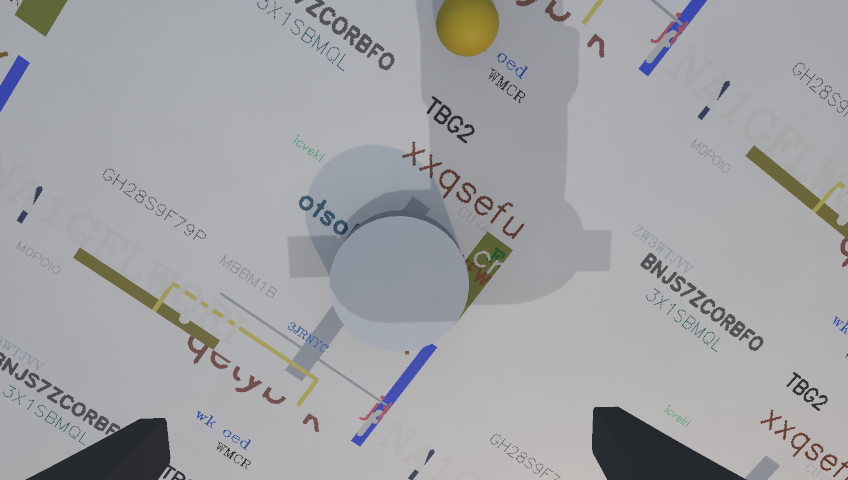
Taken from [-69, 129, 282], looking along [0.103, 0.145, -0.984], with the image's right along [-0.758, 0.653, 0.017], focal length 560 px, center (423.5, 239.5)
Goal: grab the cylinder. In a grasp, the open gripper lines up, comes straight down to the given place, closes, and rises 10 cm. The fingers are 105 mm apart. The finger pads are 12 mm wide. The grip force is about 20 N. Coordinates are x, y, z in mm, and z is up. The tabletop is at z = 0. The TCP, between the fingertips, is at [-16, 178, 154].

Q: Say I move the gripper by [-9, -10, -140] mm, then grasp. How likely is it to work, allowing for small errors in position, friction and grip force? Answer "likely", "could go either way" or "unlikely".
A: likely

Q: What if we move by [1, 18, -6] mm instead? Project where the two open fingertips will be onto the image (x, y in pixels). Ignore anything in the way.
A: [224, 478] and [624, 468]
